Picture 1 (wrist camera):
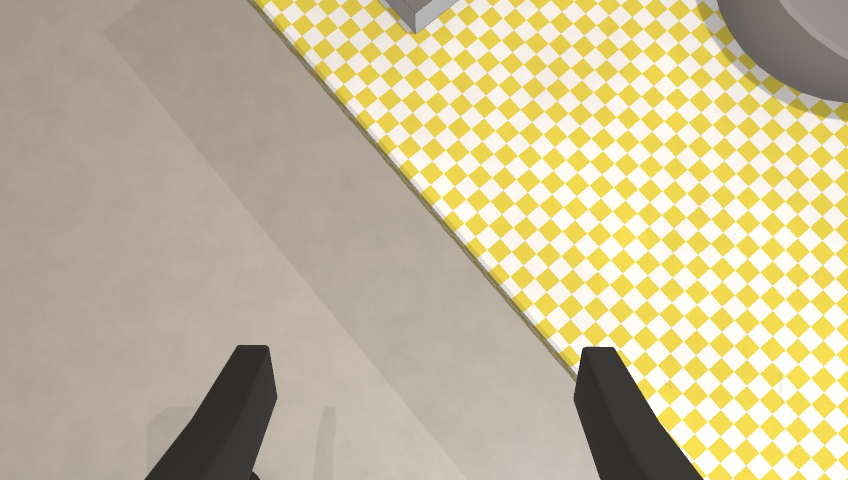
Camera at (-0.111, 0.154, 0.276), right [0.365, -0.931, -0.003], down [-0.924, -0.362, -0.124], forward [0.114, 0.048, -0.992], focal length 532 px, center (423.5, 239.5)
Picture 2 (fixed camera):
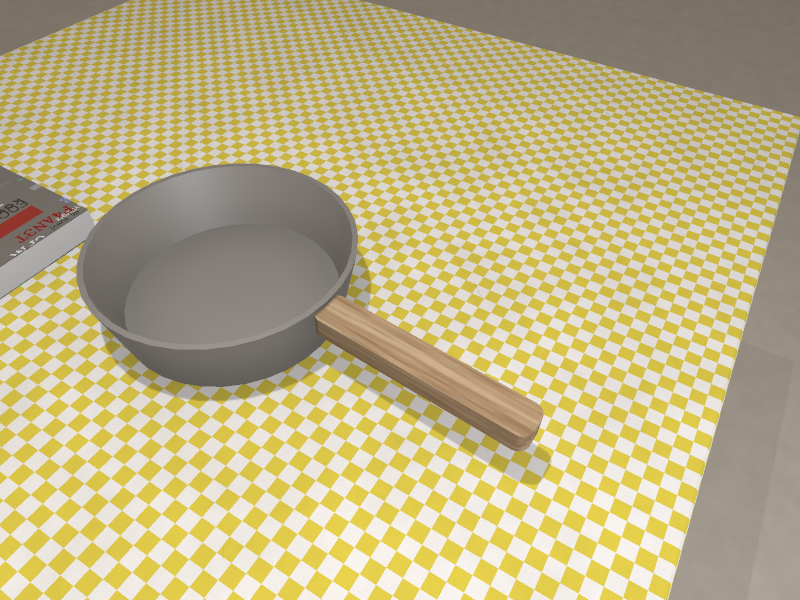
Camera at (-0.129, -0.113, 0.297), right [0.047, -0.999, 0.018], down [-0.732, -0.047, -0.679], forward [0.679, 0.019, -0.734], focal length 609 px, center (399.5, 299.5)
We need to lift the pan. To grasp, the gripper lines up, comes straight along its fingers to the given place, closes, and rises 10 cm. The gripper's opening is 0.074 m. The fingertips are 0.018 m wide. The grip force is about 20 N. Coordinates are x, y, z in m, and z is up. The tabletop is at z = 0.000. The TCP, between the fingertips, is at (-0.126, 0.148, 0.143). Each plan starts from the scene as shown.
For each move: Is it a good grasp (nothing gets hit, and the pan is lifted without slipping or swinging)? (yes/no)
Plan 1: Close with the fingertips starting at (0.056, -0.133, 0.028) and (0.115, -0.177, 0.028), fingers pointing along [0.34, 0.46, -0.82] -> no
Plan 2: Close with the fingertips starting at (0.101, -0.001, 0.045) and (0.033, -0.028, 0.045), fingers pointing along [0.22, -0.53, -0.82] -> no
